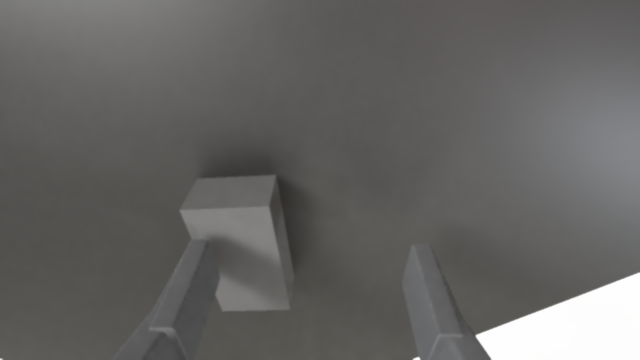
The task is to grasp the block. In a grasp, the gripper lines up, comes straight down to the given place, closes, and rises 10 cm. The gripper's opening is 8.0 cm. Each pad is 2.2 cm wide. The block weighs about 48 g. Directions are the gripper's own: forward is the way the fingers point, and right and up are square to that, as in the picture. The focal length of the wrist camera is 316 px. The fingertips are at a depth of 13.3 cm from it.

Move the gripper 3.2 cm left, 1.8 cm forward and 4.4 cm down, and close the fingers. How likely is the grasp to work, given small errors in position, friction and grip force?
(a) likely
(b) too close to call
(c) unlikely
a
